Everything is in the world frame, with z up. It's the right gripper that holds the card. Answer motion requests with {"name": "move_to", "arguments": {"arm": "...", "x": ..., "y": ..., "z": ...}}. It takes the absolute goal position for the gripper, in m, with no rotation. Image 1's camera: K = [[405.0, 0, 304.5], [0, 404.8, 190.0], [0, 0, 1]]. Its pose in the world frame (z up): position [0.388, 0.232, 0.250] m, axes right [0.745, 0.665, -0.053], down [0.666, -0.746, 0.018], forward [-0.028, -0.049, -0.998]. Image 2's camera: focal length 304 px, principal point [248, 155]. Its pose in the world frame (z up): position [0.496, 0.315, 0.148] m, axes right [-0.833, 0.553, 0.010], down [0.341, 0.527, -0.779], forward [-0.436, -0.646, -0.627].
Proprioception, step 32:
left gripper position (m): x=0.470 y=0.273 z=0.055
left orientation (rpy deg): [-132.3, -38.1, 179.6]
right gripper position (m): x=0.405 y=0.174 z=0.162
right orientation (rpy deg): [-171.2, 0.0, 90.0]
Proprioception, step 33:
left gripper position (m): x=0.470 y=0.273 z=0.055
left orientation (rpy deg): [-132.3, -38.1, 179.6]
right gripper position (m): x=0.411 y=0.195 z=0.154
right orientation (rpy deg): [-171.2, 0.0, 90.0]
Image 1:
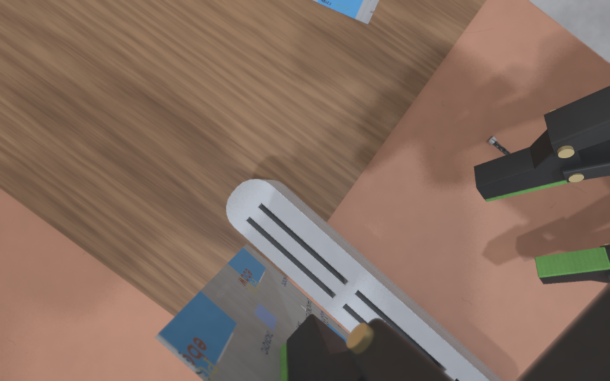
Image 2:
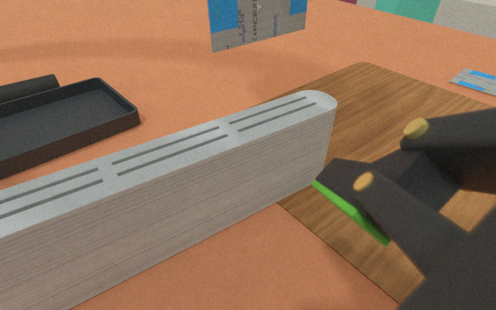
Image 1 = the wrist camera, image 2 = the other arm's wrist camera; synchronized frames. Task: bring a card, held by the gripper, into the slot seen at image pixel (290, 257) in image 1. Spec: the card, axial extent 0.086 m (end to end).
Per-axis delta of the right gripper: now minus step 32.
x=0.006 y=0.021 z=-0.008
